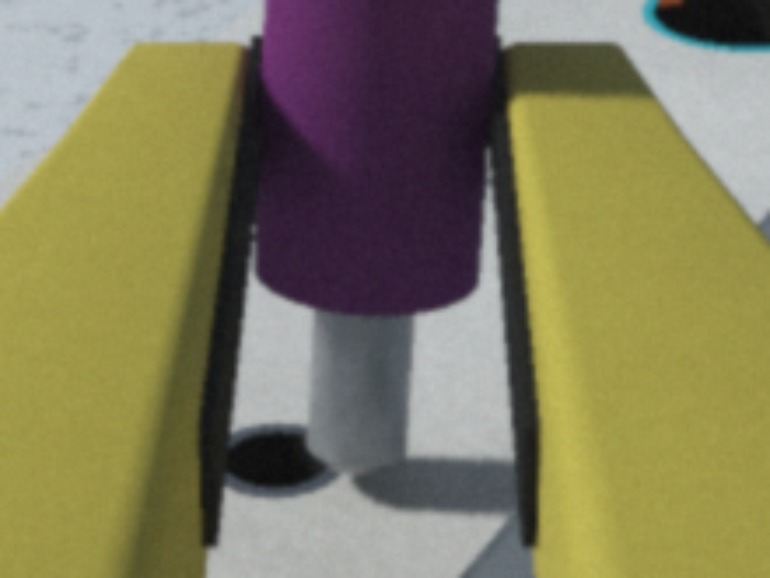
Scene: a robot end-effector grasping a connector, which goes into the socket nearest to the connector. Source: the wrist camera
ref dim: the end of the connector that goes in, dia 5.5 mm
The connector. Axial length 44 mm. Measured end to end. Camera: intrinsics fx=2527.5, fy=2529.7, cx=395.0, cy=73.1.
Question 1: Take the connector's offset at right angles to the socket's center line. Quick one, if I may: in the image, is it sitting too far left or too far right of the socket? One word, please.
right
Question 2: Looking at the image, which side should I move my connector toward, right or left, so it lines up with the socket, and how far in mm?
Left, 4 mm
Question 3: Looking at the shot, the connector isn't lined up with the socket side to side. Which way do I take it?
Left
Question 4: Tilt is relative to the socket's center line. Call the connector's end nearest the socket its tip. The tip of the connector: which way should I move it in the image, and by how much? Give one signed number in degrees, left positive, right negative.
-3°
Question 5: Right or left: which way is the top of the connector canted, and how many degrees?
Right, 3 degrees
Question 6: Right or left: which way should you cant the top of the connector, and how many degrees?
Left, 3 degrees
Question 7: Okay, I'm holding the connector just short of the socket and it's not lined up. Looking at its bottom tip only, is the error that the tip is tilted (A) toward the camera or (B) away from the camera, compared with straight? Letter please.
A
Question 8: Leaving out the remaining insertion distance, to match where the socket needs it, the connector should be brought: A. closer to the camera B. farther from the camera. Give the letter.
B
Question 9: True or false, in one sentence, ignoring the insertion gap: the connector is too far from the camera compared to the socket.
False, it is not too far from the camera.
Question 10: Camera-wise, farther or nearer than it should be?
Nearer
